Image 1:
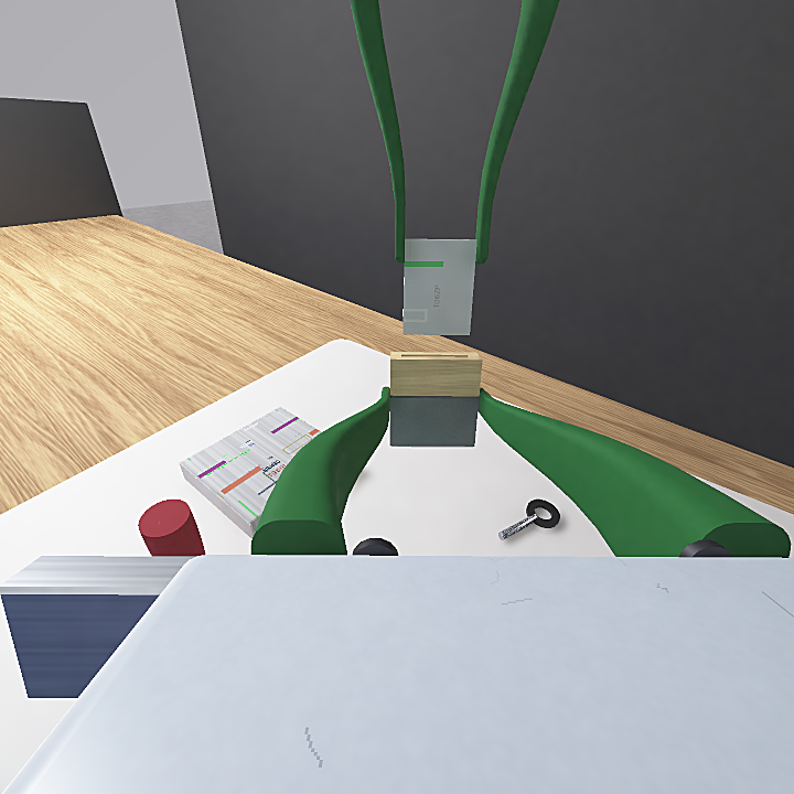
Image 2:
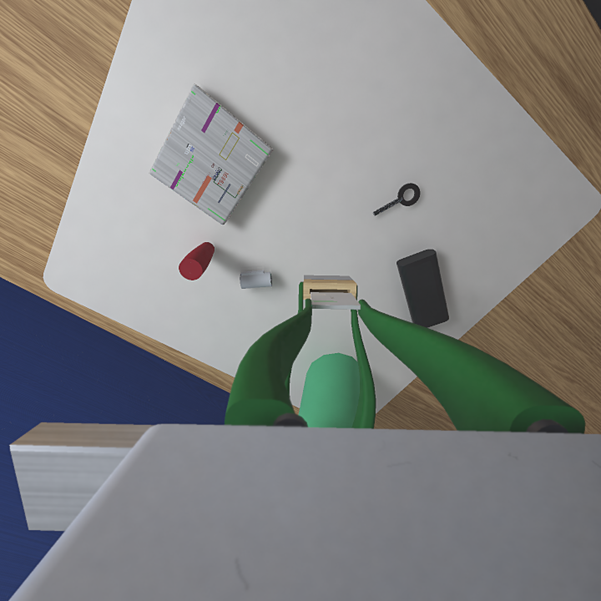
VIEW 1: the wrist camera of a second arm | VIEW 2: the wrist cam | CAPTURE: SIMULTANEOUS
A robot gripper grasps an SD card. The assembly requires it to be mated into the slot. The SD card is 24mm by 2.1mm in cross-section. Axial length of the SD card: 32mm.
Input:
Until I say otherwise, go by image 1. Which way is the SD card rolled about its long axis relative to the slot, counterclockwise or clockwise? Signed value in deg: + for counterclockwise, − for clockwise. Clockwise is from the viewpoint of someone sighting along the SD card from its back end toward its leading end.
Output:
0

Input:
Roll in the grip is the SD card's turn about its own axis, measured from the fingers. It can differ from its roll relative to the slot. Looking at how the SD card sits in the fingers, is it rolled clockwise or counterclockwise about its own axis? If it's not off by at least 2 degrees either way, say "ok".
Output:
ok

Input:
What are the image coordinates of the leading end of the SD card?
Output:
(436,334)

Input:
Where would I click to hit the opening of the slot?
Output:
(435,355)

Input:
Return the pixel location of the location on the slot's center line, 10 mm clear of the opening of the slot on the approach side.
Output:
(436,328)

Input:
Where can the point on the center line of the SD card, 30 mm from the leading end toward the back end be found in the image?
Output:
(440,245)

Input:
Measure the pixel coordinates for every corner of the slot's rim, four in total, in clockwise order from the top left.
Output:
(401,354), (468,355), (469,357), (401,356)

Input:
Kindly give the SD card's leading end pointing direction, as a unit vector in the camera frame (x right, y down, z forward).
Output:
[-0.01, 0.94, 0.35]

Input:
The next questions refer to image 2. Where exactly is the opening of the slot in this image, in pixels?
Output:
(329,291)

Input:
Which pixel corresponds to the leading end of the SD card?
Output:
(330,294)

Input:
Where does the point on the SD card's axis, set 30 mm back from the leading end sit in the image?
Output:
(335,306)

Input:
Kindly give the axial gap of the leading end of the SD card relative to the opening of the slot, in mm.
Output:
7.9 mm

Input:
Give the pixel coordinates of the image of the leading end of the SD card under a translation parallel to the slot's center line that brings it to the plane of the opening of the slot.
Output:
(329,291)

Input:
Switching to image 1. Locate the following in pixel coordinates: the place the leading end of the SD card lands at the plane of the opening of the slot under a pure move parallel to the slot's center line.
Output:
(435,355)
